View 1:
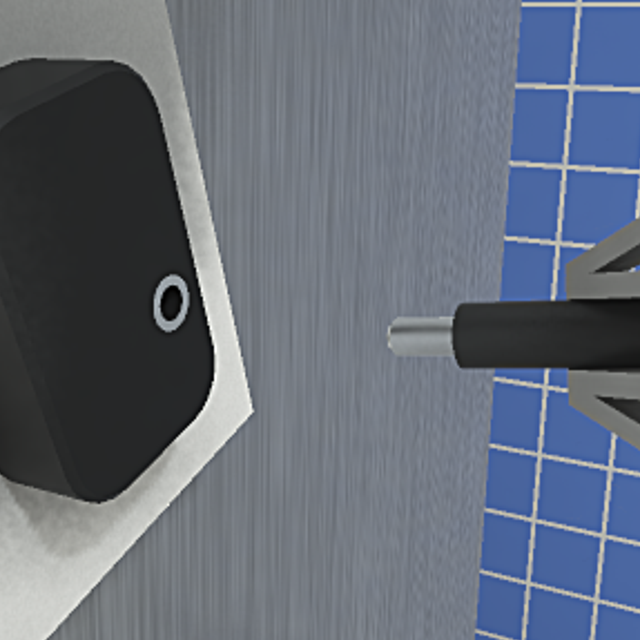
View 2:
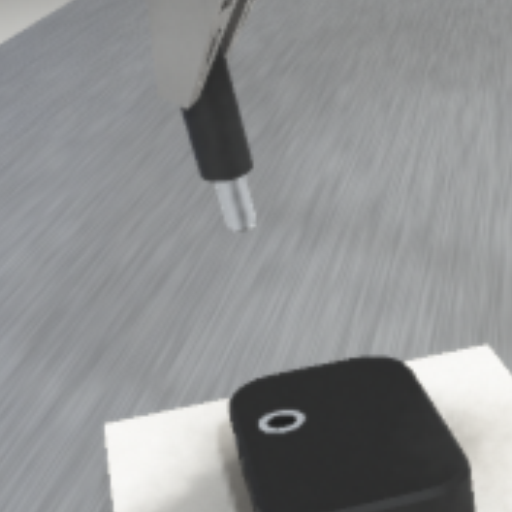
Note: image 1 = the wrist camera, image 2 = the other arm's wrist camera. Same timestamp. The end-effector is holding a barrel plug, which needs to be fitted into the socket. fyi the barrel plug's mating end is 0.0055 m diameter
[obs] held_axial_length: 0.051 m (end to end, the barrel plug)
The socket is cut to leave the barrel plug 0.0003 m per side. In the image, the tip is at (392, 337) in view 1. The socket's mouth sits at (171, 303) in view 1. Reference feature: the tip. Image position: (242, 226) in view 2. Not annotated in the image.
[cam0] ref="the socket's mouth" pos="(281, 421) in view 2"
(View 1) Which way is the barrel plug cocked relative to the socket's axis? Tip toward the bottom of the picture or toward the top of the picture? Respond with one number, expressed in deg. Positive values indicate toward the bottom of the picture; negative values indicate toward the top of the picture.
9

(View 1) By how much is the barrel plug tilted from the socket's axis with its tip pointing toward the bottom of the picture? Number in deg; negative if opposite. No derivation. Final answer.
9

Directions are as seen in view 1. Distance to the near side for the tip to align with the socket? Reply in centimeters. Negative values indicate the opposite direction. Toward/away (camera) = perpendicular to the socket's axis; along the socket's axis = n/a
0.0

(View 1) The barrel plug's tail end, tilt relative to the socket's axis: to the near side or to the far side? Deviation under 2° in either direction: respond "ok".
ok
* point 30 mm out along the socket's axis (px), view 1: (333, 327)
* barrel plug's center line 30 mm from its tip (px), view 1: (598, 333)
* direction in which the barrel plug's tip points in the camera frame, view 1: [-0.91, 0.01, 0.42]
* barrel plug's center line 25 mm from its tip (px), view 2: (205, 91)
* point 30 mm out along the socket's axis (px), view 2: (252, 278)
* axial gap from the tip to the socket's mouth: 4.0 cm
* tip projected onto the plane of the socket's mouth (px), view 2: (282, 421)
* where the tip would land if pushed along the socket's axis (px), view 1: (170, 303)
